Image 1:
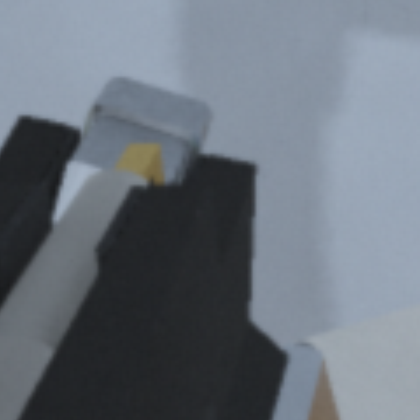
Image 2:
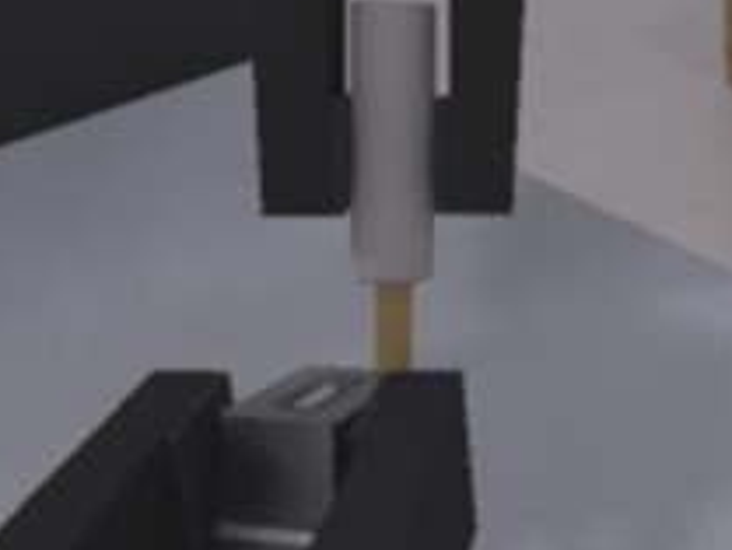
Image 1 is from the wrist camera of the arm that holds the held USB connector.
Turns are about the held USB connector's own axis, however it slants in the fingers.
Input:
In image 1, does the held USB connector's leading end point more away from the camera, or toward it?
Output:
Away
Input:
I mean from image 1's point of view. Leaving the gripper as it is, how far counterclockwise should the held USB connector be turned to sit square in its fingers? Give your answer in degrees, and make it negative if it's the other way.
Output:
0.0
